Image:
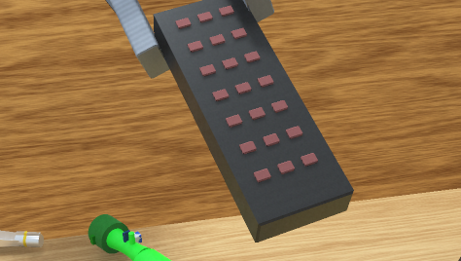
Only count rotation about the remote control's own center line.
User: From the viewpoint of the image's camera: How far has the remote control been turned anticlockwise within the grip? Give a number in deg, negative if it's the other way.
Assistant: -19

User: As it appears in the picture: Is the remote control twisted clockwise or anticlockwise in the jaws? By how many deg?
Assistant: Clockwise, 19 degrees

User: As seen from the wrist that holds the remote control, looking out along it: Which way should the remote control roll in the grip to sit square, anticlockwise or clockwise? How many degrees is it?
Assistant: Clockwise, 19 degrees

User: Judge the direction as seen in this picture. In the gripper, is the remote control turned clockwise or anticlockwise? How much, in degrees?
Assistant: Clockwise, 19 degrees
